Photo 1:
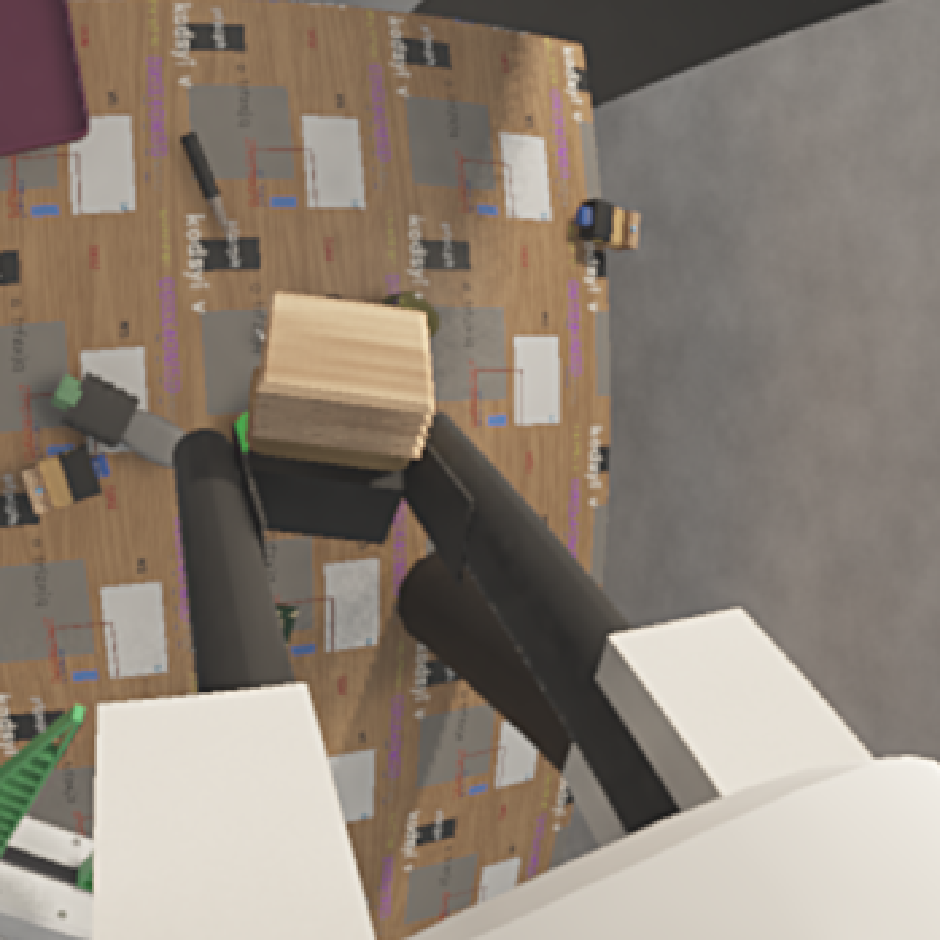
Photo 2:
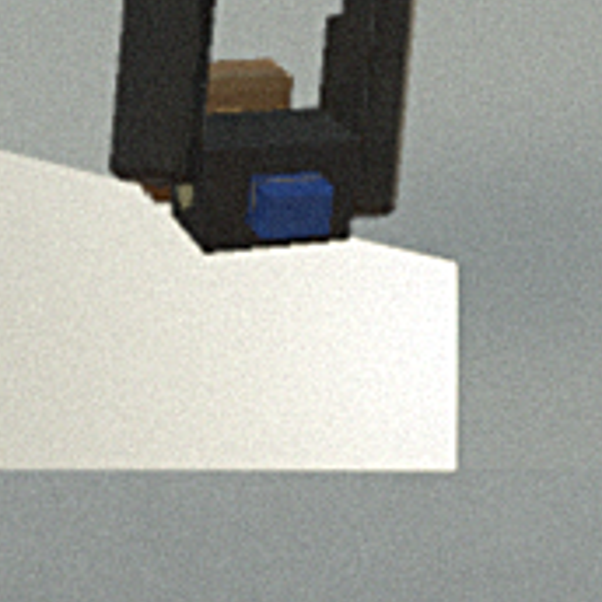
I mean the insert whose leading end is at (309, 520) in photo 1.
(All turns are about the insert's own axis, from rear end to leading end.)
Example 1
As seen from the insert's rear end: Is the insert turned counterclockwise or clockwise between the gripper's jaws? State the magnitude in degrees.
13.8° clockwise
